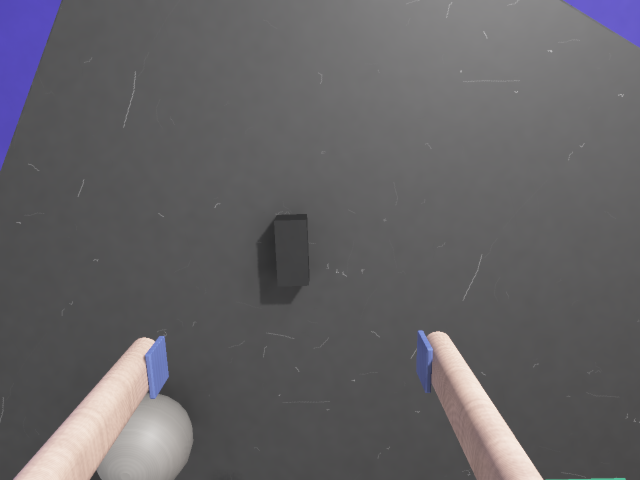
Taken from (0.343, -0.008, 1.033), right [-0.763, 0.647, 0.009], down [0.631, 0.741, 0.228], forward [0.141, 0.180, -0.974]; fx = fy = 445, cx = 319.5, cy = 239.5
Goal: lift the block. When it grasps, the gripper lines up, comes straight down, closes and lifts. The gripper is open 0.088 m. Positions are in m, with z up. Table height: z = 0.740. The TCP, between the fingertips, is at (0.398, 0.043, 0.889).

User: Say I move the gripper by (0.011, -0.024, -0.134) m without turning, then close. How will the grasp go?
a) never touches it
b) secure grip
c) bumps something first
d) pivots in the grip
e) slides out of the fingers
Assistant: b
